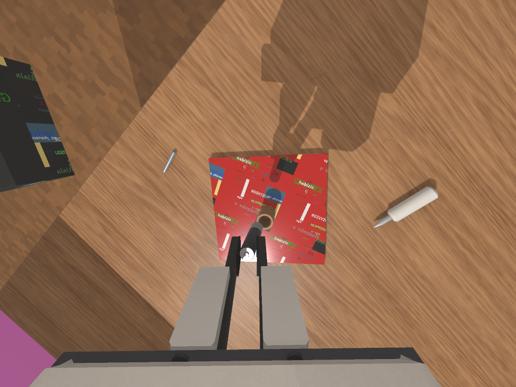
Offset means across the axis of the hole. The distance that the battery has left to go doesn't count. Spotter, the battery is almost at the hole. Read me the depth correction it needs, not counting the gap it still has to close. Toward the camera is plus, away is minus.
-2 mm

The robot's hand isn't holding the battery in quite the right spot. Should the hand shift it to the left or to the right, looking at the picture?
It should shift it to the right.
